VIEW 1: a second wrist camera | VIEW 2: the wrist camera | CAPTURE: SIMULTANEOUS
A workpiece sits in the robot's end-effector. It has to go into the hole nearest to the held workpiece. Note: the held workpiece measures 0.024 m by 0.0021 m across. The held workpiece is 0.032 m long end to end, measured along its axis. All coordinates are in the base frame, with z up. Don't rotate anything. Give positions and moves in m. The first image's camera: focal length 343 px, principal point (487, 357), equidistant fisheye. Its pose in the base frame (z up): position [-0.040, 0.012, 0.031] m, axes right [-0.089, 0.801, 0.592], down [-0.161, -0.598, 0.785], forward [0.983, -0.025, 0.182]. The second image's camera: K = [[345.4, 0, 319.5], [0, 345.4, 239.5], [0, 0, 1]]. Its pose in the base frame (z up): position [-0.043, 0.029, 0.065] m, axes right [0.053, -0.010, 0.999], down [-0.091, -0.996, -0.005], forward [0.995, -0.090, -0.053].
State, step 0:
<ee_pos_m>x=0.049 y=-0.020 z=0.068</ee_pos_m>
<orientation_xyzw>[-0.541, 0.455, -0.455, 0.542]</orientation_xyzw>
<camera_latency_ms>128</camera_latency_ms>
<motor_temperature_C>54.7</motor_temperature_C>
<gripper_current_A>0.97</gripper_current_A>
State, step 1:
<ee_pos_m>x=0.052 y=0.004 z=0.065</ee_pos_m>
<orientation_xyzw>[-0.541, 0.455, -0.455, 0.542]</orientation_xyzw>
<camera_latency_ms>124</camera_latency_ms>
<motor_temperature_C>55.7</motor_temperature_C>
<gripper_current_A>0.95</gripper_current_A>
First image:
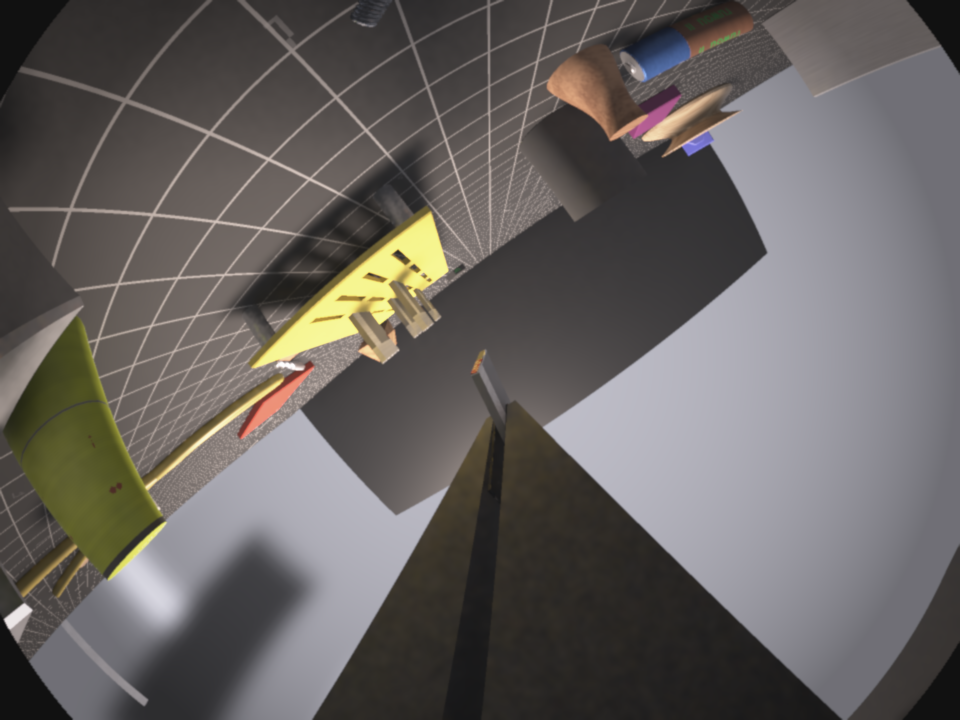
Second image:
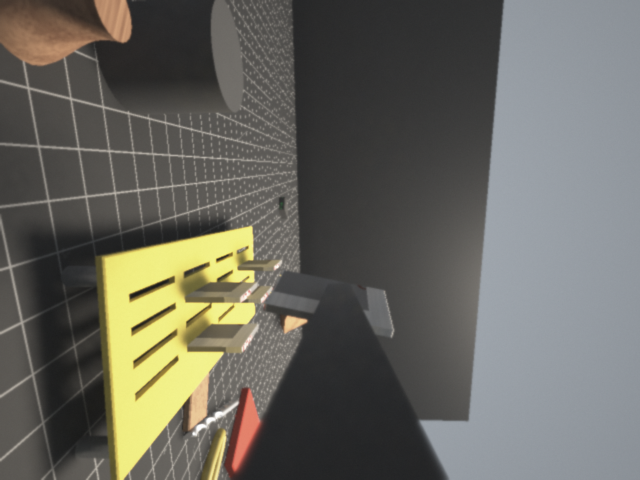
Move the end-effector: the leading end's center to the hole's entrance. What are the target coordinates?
x=0.052 y=0.004 z=0.031
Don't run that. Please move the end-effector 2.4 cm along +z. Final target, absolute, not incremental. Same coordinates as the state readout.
x=0.052 y=0.004 z=0.089
